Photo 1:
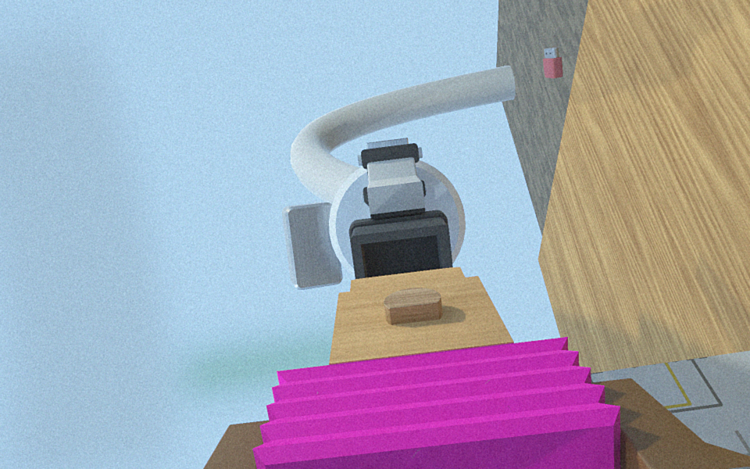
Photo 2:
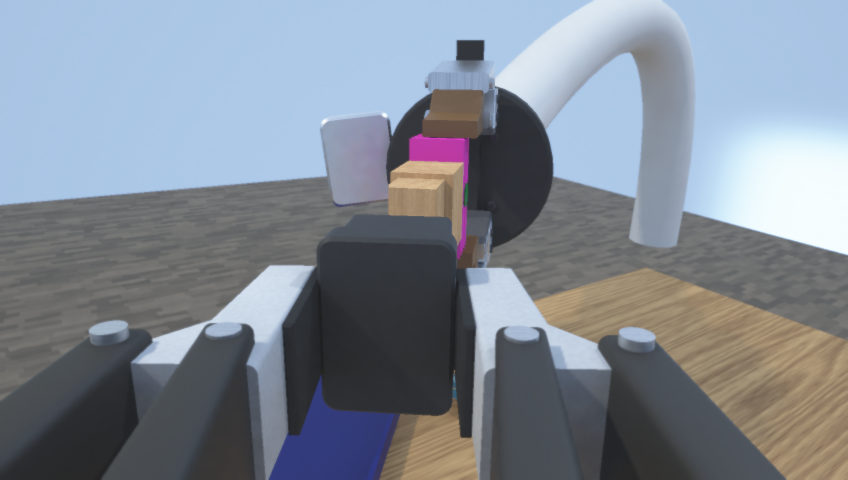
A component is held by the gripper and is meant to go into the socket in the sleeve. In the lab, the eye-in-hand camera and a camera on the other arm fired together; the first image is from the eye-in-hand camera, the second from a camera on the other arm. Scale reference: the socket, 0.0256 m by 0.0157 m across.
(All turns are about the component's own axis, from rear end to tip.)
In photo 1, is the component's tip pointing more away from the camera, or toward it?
away
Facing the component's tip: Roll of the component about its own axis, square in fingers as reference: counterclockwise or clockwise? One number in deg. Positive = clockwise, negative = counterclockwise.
0.0
